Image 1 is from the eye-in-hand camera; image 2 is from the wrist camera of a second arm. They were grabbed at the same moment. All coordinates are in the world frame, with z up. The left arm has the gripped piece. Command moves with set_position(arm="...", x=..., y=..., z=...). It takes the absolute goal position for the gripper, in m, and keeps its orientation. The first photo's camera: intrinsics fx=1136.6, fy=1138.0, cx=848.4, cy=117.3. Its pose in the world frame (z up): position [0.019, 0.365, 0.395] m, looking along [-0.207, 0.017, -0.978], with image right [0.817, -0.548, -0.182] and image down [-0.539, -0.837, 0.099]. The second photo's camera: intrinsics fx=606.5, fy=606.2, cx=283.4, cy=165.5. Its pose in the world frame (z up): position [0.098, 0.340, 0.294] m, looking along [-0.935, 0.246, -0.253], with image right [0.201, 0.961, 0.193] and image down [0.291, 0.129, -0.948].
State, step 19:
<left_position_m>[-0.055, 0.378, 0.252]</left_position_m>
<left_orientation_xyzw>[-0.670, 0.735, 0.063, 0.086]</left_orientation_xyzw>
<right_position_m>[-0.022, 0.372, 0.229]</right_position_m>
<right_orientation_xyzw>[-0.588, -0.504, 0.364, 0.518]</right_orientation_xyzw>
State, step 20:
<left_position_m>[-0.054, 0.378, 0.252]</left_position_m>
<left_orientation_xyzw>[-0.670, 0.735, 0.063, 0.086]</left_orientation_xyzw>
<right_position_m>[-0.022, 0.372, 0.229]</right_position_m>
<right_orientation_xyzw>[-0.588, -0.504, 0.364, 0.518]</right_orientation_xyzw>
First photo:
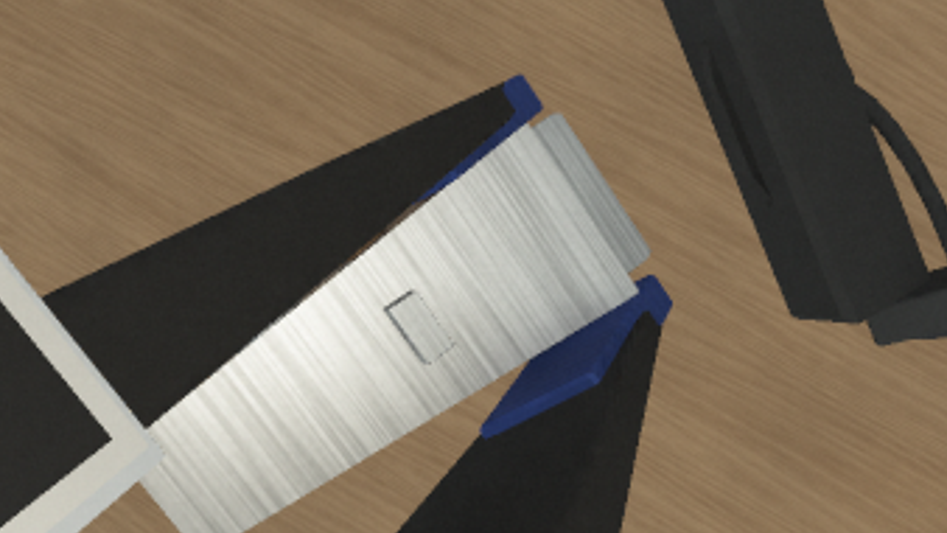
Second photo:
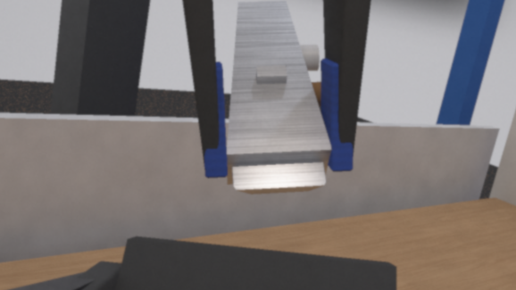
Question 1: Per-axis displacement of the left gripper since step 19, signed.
[0.001, 0.000, 0.000]
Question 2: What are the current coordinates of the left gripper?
[-0.054, 0.378, 0.252]
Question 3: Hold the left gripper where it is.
set_position(arm="left", x=-0.054, y=0.378, z=0.252)
